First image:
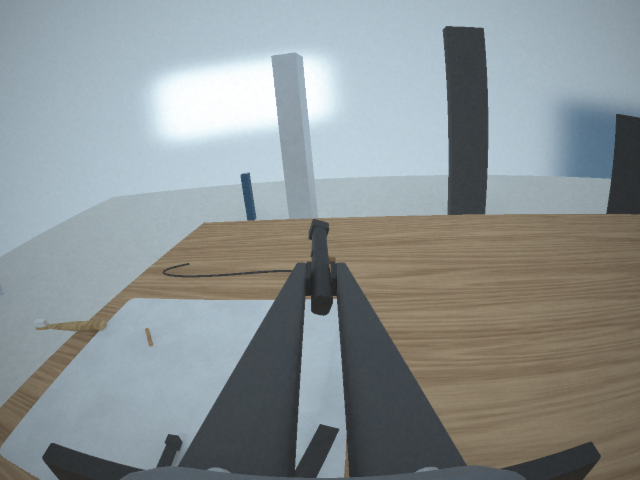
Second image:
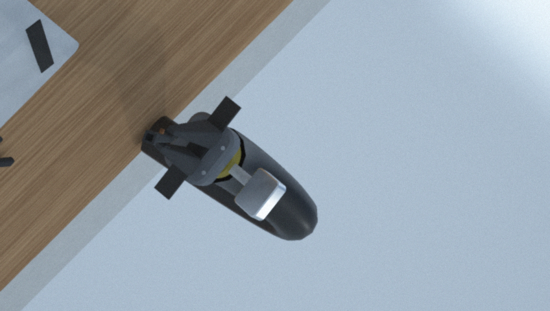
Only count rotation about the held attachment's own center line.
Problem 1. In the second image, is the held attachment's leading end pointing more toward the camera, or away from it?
Toward

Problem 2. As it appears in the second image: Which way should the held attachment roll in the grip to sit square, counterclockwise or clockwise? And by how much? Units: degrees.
Clockwise, 17 degrees

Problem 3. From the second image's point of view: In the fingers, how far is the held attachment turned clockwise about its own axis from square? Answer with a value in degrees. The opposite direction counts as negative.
-17

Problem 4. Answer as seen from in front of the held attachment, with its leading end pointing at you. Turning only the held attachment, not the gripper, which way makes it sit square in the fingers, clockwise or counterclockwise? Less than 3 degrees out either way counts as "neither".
Clockwise

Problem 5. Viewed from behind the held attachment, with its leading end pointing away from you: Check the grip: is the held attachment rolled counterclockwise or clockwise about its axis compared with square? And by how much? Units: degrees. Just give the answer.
Clockwise, 17 degrees
